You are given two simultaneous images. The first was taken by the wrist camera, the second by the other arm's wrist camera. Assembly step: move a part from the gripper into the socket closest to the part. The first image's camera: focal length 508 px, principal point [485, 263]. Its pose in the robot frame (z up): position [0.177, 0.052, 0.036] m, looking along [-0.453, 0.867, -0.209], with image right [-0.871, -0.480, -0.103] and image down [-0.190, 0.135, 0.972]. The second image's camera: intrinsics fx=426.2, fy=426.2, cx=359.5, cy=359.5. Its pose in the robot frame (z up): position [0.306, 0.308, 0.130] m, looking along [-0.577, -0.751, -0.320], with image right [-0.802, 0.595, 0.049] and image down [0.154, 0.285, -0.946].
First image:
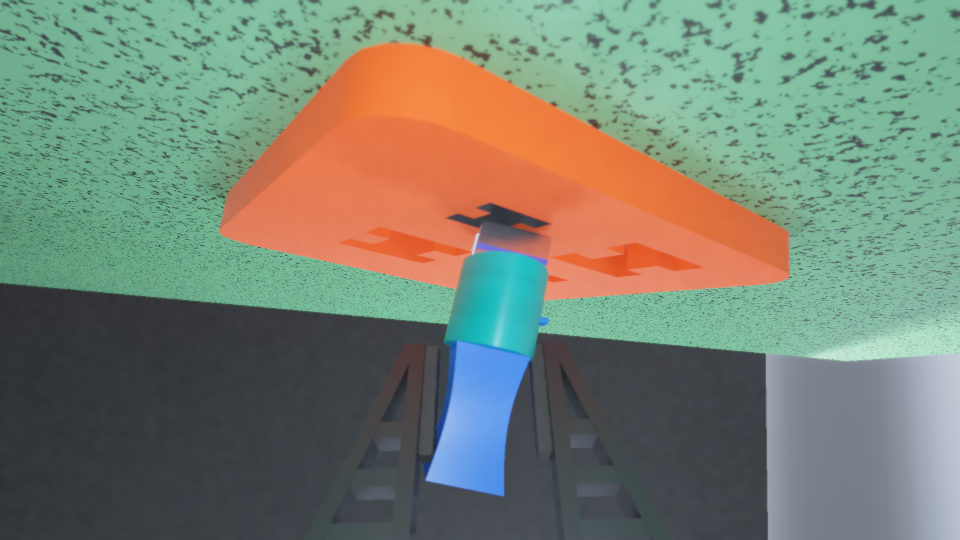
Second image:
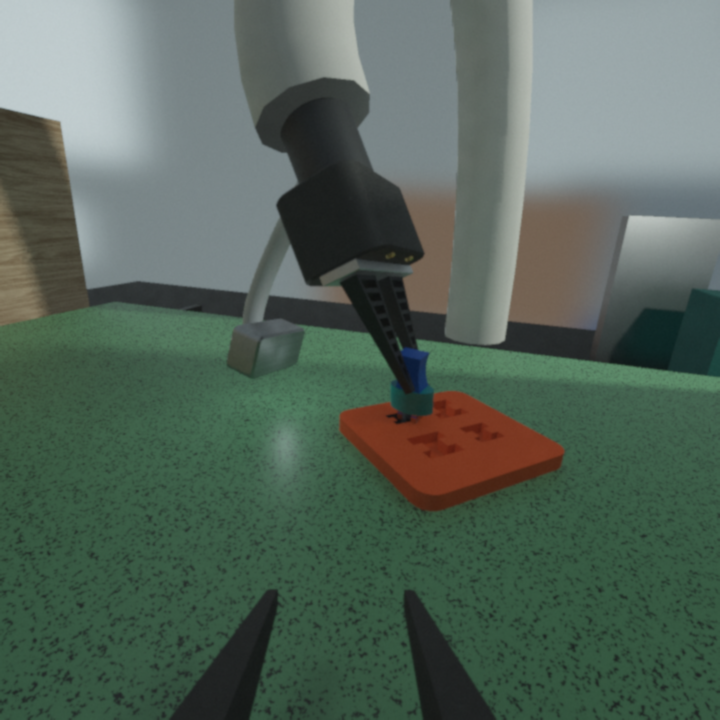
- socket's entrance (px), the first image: [497, 220]
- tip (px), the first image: [511, 236]
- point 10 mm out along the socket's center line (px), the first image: [492, 275]
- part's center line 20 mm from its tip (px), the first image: [489, 339]
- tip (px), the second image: [411, 417]
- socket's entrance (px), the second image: [399, 417]
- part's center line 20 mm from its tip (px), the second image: [411, 389]
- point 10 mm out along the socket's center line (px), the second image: [401, 403]
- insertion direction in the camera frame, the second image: [-0.05, 0.95, 0.32]
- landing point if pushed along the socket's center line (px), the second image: [410, 418]
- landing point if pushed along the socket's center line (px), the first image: [511, 232]
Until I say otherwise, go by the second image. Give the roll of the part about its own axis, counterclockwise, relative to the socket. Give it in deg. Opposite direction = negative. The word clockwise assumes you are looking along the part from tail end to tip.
29
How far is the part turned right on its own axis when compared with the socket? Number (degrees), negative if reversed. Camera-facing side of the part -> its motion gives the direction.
29
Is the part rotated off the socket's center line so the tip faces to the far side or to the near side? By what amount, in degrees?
6 deg to the far side
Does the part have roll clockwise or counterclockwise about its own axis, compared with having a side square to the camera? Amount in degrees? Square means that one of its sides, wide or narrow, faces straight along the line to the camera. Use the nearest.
26 deg clockwise
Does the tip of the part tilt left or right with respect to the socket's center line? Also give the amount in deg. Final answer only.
3 deg right
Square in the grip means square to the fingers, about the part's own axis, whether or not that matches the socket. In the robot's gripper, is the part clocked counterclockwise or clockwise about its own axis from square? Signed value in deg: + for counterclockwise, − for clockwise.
-8
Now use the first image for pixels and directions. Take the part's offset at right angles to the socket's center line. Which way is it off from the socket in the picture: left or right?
Right
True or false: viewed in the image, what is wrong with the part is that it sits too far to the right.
True
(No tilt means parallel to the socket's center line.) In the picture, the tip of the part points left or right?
right
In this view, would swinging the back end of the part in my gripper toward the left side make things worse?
Yes
